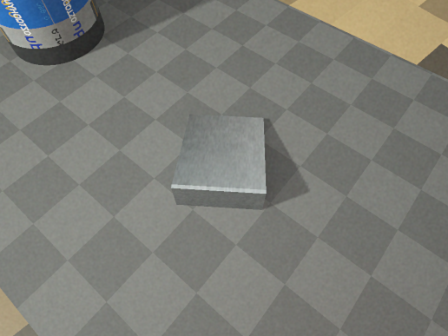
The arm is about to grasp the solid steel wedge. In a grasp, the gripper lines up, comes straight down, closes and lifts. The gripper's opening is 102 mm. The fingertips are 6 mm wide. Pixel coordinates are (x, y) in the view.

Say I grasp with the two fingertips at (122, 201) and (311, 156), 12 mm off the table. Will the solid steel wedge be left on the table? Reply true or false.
false
